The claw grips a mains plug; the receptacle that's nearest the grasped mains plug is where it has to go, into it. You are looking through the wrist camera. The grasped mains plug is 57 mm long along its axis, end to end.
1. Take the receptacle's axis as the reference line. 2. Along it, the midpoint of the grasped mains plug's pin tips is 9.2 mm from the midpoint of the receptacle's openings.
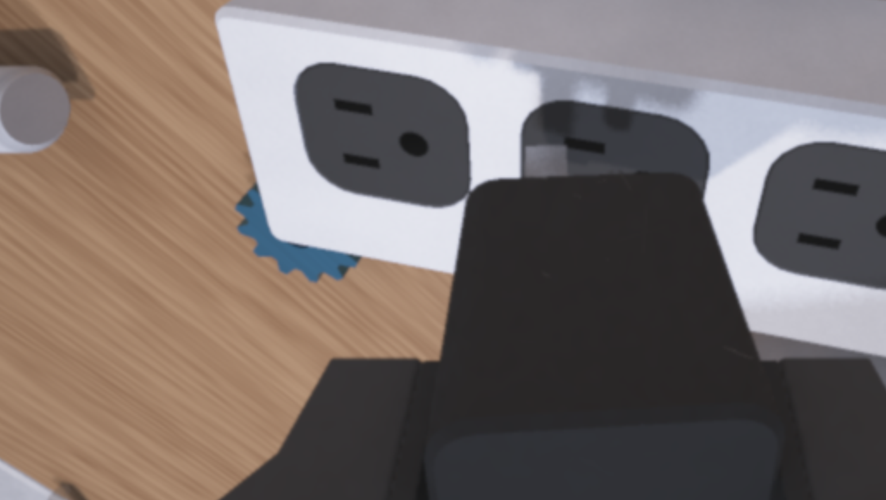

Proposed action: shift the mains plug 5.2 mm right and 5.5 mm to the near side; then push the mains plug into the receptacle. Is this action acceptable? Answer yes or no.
No. That move goes the wrong way. Tilt the mains plug's tail end 12.7 degrees left and 11.1 degrees to the far side, pivoting on its tip. Turn it 3.3 degrees clockwise, as seen from its tail end. Move the mains plug 5.2 mm right and 5.5 mm to the far side. Then guide it straight in.
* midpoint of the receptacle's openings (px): (611, 178)
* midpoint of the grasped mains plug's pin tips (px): (578, 181)
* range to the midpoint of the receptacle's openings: 13.1 cm
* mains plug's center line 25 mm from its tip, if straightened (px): (539, 303)
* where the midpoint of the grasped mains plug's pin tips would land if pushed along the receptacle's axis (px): (589, 146)
